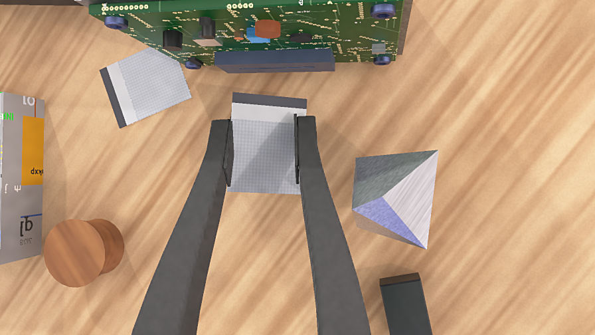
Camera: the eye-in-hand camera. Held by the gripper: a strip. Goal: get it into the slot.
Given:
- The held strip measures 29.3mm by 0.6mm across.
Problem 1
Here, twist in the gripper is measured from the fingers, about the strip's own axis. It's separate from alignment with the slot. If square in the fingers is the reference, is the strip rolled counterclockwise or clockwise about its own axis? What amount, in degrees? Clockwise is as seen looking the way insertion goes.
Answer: 16° clockwise
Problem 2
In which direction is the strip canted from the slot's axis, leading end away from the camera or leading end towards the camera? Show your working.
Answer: If it were straight, the strip would be seen about 81° from end-on
It's seen about 84° from end-on
Its back end leans 84 - 81 = 3° away from the camera, so its leading end points towards the camera
Answer: Towards
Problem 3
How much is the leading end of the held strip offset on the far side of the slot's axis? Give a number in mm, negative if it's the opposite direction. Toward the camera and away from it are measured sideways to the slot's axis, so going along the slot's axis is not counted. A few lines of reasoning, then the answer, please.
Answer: Leading end at (270, 95), slot at (275, 68)
Gap along the axis ≈ 11.3 mm
Pushed straight in, it lands at (271, 66)
Its miss has a component of 1.8 px towards the camera
Scale that way ≈ 0.56 px/mm
Offset = 1.8 / 0.56 = 3.2 mm
Answer: -3.2
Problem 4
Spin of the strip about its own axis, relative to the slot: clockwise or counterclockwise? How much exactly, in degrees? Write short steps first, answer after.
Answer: Across its leading end, its midline runs from (234, 92) to (305, 98)
Matched to the slot, that would run from (236, 94) to (306, 97)
So it's rolled about 25° clockwise
Answer: 25° clockwise
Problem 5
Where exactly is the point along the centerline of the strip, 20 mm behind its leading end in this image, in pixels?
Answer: (267, 147)
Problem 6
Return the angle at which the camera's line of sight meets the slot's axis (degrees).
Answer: 78
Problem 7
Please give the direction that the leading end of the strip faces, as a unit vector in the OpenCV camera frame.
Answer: [0.06, -1.00, -0.04]
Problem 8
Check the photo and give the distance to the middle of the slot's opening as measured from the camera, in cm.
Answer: 18.3 cm
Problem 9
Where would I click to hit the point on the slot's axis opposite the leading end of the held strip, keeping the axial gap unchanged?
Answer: (275, 97)
